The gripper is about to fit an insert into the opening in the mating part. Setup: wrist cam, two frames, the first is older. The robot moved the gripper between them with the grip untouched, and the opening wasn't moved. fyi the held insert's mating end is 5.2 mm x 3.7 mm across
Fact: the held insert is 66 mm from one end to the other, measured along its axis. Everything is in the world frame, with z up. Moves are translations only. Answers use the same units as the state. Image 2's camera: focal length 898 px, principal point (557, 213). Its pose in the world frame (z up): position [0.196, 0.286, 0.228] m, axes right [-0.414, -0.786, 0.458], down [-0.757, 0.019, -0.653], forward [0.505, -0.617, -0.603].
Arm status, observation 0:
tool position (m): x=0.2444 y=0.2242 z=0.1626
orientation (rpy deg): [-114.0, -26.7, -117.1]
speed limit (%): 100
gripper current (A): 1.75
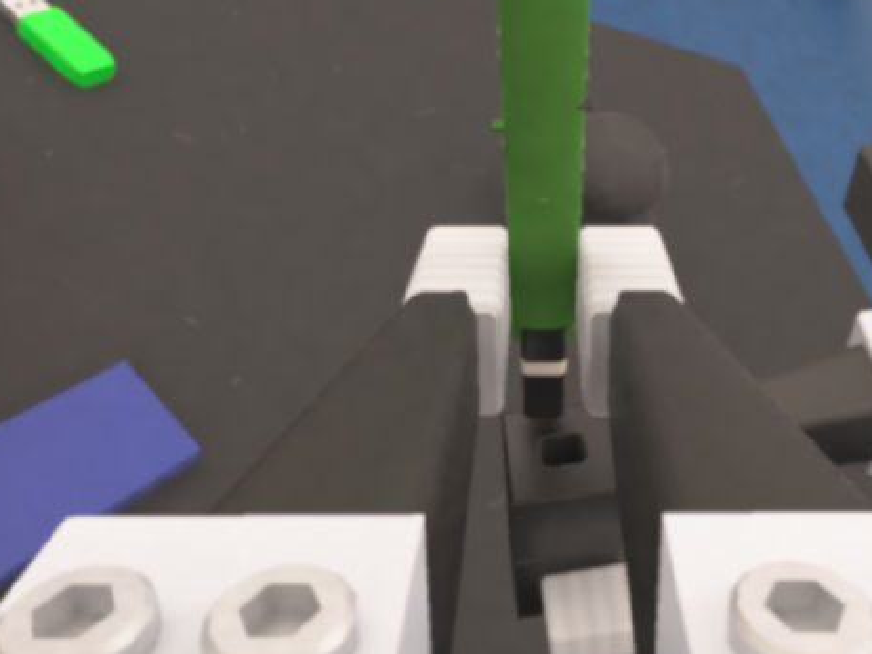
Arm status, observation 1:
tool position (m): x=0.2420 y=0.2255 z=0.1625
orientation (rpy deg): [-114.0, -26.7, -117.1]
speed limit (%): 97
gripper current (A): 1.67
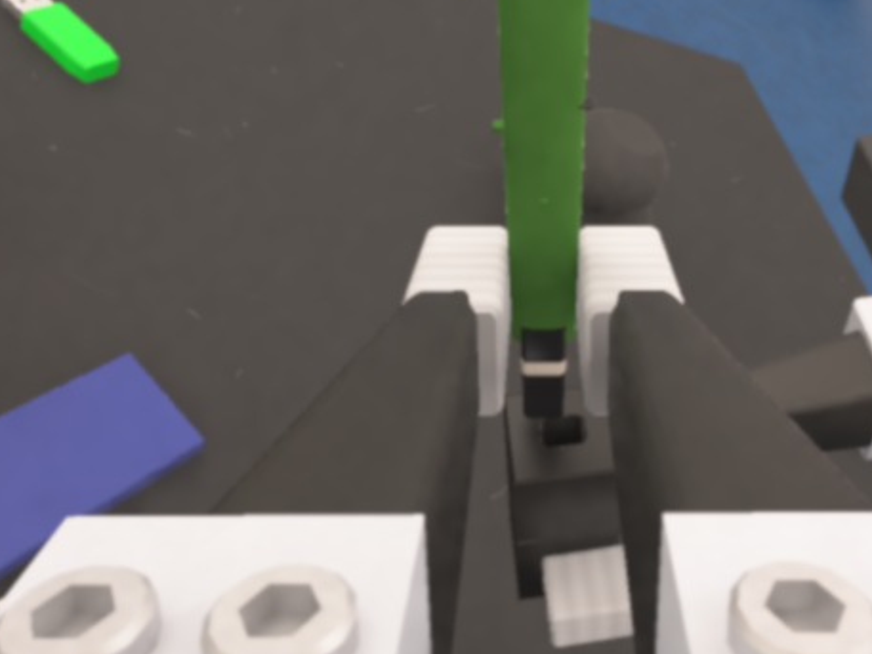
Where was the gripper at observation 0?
x=0.2444 y=0.2242 z=0.1626
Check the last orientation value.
[-114.0, -26.7, -117.1]
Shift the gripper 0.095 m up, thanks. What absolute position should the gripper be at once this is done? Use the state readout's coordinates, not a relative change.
x=0.2420 y=0.2255 z=0.2575
